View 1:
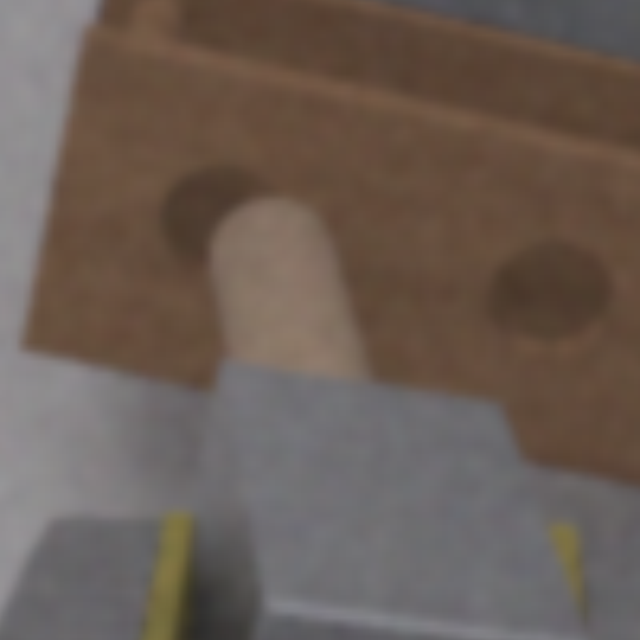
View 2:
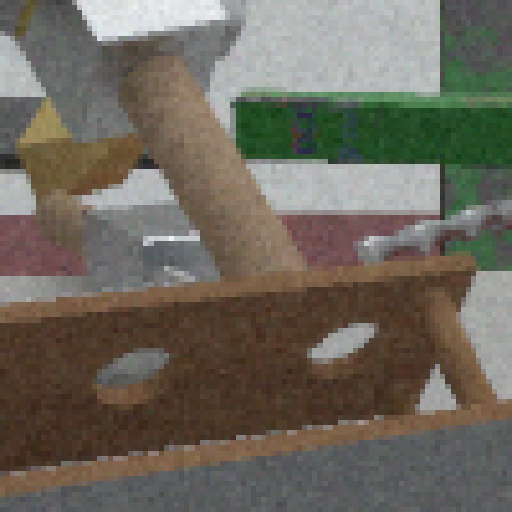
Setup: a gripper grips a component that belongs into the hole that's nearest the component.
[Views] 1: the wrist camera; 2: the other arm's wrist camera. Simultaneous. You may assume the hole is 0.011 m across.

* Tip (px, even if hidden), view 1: [270, 249]
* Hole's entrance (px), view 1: [223, 224]
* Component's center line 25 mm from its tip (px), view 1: [301, 380]
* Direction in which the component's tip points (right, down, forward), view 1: [-0.13, -0.42, 0.90]
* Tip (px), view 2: [304, 337]
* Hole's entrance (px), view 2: [338, 333]
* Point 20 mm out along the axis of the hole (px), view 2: [285, 216]
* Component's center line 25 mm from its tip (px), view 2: [217, 191]
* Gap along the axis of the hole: 0.7 mm
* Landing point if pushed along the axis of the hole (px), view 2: [306, 342]
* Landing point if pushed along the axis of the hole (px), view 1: [271, 246]
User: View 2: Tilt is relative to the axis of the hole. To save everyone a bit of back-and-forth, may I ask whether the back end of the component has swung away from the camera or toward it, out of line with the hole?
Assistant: Toward
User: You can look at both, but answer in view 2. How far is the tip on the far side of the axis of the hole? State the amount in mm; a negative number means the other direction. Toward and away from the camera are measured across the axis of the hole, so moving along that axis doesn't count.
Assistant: -1.2
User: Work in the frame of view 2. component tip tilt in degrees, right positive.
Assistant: 6
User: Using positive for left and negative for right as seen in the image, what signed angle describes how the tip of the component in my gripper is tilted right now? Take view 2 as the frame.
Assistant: -6°
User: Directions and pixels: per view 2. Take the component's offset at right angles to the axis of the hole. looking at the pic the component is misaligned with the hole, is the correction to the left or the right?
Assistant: to the right
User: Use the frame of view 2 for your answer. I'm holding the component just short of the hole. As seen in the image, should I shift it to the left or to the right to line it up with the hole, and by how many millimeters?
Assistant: To the right, 4.3 mm
